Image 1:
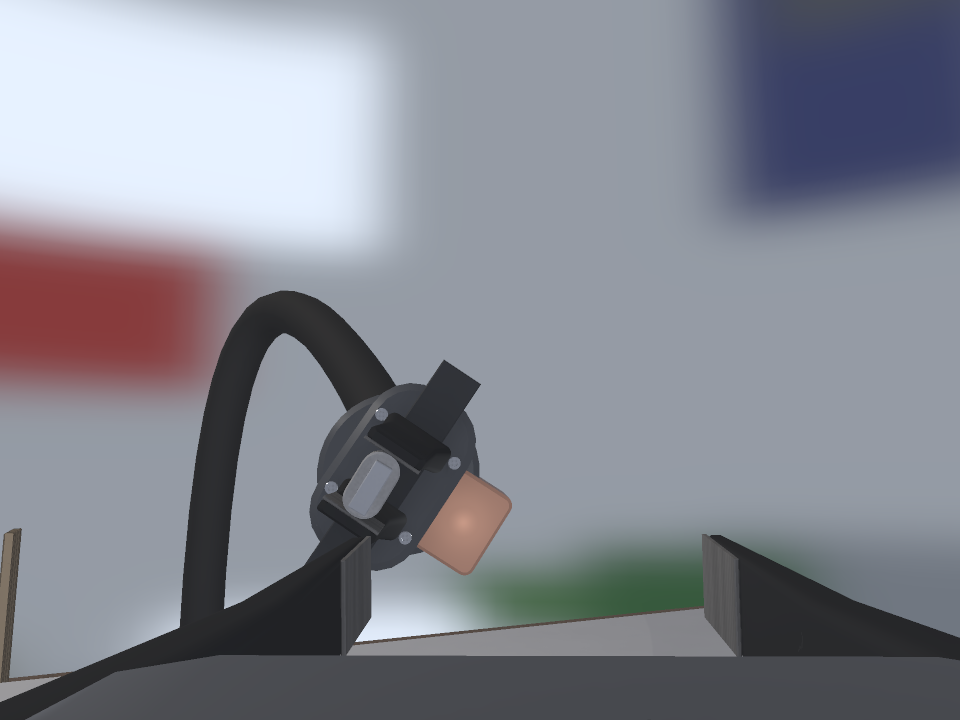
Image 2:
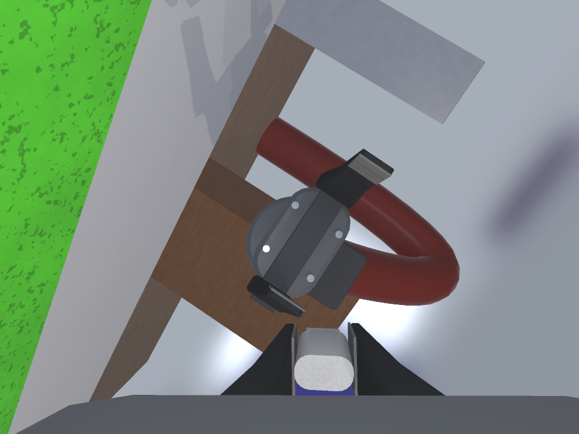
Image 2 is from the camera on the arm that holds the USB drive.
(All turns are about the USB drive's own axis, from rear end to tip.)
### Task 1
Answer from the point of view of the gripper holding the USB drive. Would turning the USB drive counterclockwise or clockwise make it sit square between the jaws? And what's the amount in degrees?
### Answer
3° counterclockwise

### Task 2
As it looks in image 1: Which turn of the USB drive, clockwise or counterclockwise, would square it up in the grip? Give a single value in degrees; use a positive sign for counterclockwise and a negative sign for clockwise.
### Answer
-3

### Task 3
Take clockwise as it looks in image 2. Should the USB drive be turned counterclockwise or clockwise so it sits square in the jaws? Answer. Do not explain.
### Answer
counterclockwise
